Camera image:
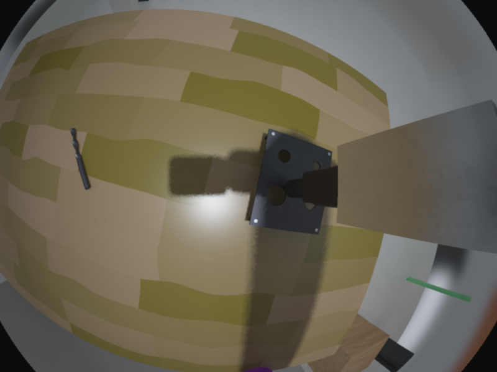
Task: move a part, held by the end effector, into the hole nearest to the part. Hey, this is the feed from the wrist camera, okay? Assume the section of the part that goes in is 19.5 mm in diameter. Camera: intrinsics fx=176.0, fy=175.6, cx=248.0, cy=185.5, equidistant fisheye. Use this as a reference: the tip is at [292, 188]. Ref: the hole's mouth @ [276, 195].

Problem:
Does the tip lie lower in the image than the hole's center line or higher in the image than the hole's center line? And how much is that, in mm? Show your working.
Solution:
Tip at [292, 188], hole at [276, 195]
Gap along the axis ≈ 10.5 mm
Pushed straight in, it lands at [288, 188]
Its miss has a component of 7.3 px up in the image
Scale that way ≈ 0.91 px/mm
Offset = 7.3 / 0.91 = 8.0 mm
Answer: 8.0 mm higher

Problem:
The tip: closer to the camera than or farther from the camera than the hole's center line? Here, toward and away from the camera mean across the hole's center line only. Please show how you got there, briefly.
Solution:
Tip at [292, 188], hole at [276, 195]
Gap along the axis ≈ 10.5 mm
Pushed straight in, it lands at [288, 188]
Its miss has a component of 11.2 px farther from the camera
Scale that way ≈ 0.82 px/mm
Offset = 11.2 / 0.82 = 13.7 mm
Answer: Farther

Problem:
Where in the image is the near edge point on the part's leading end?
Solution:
[284, 188]

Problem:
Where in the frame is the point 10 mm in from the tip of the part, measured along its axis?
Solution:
[297, 188]

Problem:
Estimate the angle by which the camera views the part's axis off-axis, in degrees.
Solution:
29

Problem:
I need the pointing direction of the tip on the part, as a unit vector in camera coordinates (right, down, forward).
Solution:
[-0.25, 0.03, 0.97]

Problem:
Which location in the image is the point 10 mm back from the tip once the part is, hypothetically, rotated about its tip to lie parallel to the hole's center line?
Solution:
[297, 188]
